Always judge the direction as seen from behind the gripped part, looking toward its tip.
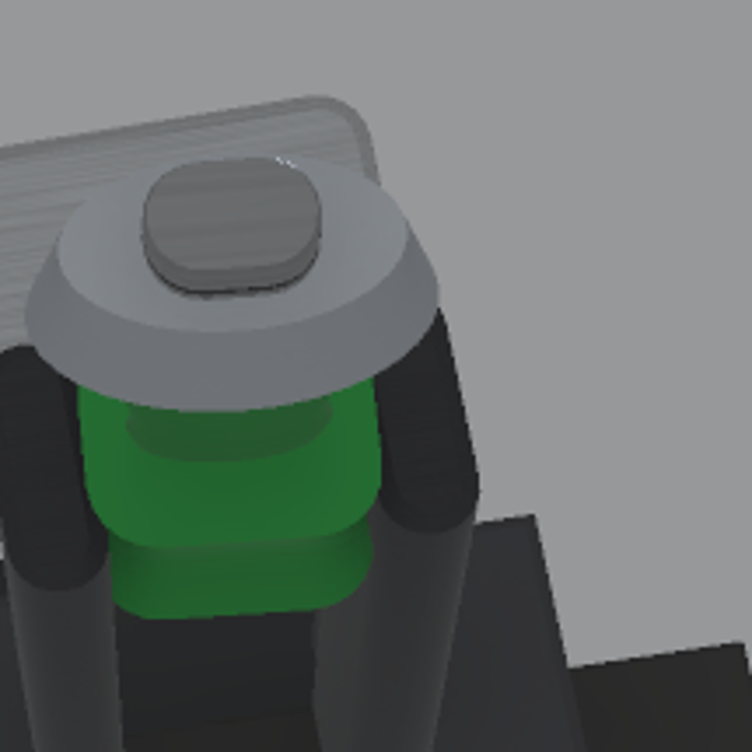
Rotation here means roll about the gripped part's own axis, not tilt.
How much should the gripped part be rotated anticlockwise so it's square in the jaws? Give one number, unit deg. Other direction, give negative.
-5
